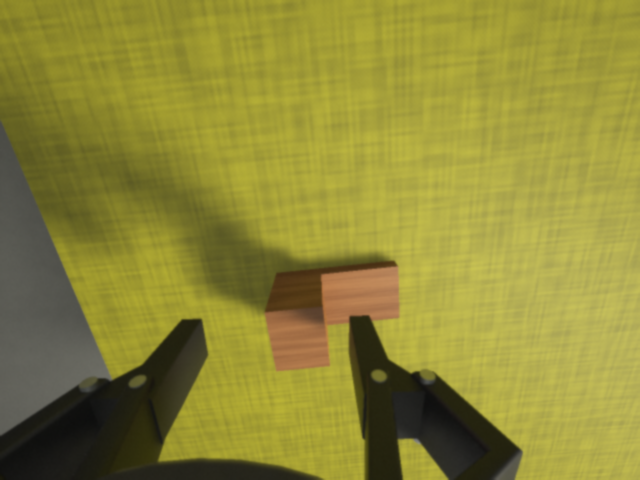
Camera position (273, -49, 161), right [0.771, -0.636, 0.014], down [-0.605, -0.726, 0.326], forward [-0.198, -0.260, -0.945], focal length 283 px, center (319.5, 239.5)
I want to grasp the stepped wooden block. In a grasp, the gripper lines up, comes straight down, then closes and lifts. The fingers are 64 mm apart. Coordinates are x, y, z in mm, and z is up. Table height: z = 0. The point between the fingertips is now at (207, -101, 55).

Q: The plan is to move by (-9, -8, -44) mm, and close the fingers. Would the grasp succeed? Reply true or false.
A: true

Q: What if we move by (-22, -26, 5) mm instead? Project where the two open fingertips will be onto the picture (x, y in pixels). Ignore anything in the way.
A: (210, 405) and (346, 402)

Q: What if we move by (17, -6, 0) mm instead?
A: (242, 326) and (387, 323)
